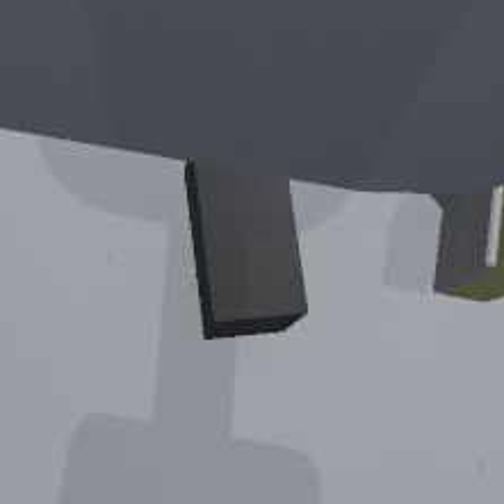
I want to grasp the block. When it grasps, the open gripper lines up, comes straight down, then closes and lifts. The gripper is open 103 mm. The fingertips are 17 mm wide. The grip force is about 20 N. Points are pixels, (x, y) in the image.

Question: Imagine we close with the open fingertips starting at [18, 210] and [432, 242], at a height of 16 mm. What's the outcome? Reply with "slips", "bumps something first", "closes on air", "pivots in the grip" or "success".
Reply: success
